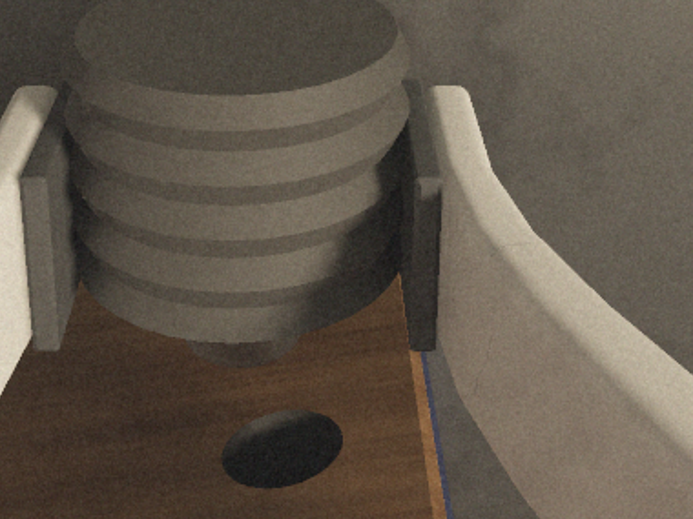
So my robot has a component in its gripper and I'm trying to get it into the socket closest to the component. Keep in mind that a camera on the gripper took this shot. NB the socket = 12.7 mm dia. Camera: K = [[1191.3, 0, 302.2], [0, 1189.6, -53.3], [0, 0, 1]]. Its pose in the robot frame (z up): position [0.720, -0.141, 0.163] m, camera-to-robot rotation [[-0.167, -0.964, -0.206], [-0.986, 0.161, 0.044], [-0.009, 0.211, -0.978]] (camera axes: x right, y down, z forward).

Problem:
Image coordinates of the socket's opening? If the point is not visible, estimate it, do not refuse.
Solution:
[282, 447]
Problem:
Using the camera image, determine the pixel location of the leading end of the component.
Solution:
[242, 331]
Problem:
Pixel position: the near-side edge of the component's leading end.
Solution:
[248, 367]
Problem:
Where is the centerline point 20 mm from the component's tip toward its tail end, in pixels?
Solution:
[239, 160]
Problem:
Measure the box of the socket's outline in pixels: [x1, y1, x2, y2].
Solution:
[221, 410, 342, 488]
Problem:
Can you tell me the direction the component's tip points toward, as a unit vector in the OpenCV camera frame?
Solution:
[0.00, 0.95, 0.32]
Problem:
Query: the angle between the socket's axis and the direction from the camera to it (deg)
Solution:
56
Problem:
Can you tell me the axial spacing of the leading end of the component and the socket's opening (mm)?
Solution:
11.4
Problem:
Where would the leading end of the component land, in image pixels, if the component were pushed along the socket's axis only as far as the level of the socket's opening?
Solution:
[261, 427]
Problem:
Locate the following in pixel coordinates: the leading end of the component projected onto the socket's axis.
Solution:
[262, 348]
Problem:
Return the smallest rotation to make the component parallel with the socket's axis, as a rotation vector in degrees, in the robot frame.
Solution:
[0, 6, 10]
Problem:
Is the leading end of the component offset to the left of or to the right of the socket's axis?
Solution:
Left
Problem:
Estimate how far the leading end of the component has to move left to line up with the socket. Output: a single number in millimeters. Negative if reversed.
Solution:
-1.7
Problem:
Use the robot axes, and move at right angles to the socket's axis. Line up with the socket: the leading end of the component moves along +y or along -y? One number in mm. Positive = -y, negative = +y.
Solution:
2.3
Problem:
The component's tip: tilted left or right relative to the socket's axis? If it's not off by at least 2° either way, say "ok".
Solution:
Left
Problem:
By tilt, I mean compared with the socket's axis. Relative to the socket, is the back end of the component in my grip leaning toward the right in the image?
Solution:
Yes
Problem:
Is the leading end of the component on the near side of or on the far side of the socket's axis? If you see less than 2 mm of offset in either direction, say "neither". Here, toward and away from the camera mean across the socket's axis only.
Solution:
Far side
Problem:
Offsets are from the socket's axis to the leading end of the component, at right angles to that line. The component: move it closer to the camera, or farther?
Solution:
Closer
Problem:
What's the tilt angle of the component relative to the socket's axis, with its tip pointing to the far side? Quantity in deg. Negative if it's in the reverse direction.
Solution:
8
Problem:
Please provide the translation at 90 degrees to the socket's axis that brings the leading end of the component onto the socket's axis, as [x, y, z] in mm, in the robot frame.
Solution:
[0.0, -2.3, 3.9]
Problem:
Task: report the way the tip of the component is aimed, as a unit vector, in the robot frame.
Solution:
[-0.98, 0.17, -0.11]
